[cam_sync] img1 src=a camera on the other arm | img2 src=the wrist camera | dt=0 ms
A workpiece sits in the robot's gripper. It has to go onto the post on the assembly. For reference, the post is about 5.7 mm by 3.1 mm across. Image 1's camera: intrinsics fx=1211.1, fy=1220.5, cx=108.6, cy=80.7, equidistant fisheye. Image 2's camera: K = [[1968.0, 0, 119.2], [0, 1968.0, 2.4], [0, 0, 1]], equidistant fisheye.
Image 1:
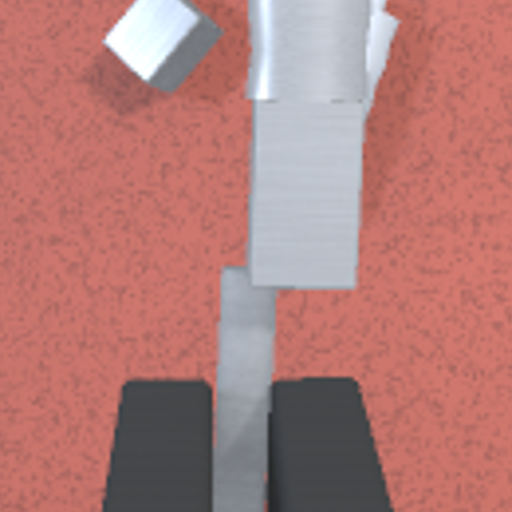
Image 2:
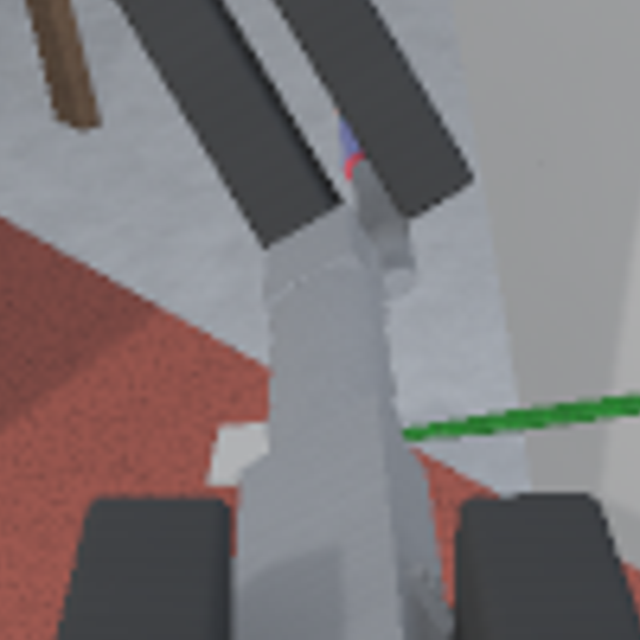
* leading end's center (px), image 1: (299, 282)
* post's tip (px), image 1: (249, 269)
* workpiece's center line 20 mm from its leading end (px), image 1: (308, 66)
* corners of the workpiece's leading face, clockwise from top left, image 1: (245, 273), (347, 275), (356, 291), (248, 288)
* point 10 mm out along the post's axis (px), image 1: (253, 167)
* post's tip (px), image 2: (392, 285)
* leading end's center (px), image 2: (323, 255)
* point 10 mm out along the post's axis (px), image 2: (397, 316)
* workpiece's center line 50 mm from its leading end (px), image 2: (332, 443)
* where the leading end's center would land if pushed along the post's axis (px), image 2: (323, 254)
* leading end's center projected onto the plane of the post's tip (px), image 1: (299, 283)

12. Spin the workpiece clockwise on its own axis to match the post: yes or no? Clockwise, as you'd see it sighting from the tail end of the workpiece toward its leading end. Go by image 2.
yes

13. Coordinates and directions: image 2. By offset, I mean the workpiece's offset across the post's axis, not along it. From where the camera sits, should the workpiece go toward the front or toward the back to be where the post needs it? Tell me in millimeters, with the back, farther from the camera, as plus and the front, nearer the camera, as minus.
+4.1 mm

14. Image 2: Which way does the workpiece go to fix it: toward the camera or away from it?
Away from the camera, 4.1 mm.

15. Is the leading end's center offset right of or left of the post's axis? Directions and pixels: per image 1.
right
